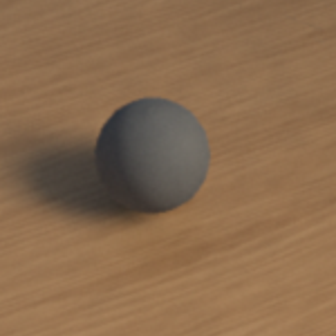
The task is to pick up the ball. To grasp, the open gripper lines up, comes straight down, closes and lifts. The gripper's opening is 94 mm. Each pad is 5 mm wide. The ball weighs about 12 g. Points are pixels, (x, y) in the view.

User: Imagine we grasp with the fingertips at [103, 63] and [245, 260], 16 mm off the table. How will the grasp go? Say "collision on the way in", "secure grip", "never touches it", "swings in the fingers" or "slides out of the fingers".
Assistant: secure grip
